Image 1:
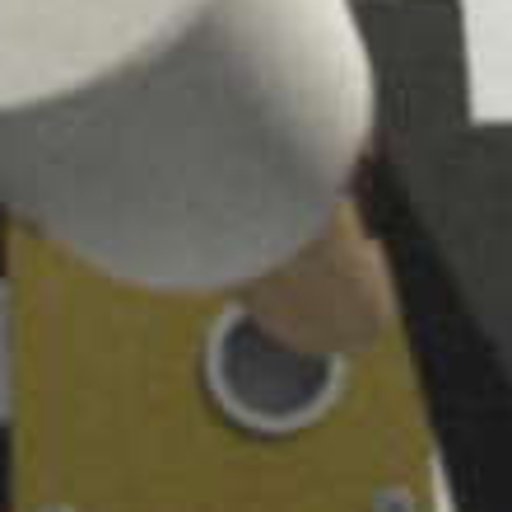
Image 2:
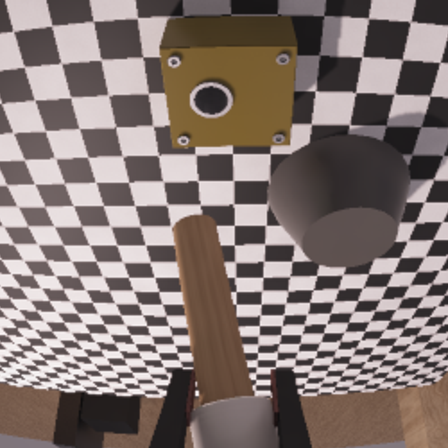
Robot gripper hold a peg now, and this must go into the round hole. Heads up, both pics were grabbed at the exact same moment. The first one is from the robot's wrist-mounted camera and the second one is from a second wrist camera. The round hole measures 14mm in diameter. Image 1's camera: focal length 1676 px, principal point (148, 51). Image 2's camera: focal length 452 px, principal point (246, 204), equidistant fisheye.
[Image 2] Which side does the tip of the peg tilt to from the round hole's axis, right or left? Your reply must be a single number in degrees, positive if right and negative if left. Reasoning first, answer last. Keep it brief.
Tip at (194, 228)
50 mm back along its center line: (224, 385)
If it were straight, that would be at (185, 385)
The difference has a component of 39.4 px right
At about 4.02 px/mm, that's 39.4 / 4.02 = 9.8 mm
Its rear end leans asin(9.8 / 50) = 11° that way, so its tip points left
Answer: -11
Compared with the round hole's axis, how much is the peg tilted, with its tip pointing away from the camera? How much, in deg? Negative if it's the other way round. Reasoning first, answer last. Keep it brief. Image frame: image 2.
If it were straight, the peg would be seen about 51° from end-on
It's seen about 54° from end-on
Its rear end leans 54 - 51 = 3° away from the camera, so its tip points toward the camera
Answer: -3
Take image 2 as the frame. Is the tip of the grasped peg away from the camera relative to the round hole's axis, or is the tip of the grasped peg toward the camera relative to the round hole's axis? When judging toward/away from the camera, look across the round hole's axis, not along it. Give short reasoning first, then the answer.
Tip at (194, 228), round hole at (211, 100)
Gap along the axis ≈ 64.4 mm
Pushed straight in, it lands at (204, 105)
Its miss has a component of 4.8 px away from the camera
Scale that way ≈ 2.0 px/mm
Offset = 4.8 / 2.0 = 2.4 mm
Answer: away
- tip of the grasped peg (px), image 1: (326, 280)
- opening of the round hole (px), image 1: (275, 359)
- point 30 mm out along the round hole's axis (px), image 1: (283, 339)
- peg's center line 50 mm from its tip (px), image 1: (213, 137)
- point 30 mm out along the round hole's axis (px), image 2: (207, 148)
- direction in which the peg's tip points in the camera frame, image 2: [-0.21, -0.77, 0.61]
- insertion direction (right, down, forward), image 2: [-0.02, -0.74, 0.67]
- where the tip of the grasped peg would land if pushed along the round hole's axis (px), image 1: (297, 341)
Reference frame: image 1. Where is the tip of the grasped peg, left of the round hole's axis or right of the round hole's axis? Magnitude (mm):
right, 2.8 mm
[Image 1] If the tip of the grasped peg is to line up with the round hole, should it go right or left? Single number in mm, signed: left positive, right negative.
2.8
